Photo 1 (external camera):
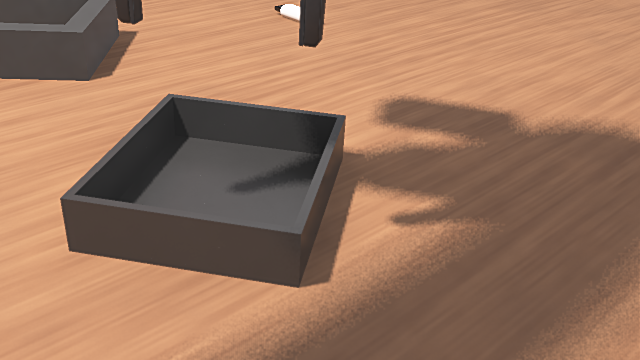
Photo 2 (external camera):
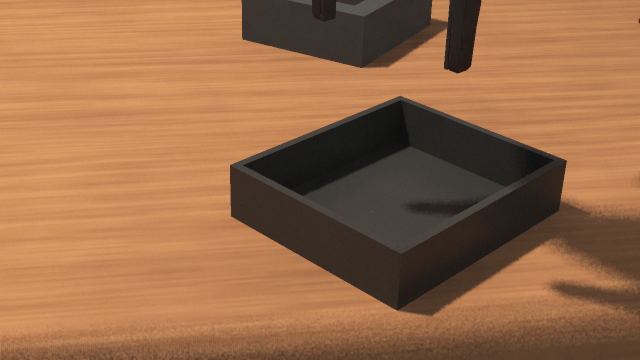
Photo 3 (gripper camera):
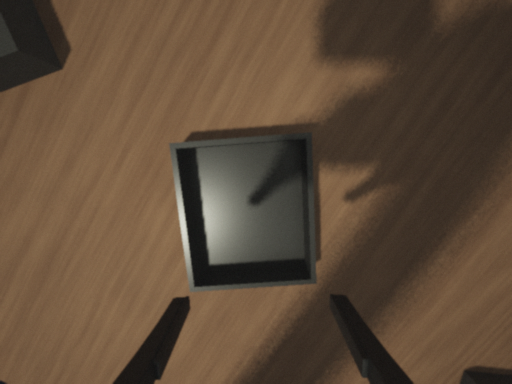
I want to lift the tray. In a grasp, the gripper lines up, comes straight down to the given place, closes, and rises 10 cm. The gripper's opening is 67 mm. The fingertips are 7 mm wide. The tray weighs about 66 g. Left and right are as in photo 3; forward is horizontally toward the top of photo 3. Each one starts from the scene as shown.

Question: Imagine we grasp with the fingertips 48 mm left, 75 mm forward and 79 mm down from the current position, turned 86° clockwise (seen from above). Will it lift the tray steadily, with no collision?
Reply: Yes

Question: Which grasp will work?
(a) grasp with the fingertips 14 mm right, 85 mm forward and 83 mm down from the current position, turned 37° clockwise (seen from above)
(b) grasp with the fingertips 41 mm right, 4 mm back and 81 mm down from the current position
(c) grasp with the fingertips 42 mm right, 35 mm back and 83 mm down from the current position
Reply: (b)

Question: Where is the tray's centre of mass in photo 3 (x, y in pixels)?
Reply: (247, 211)
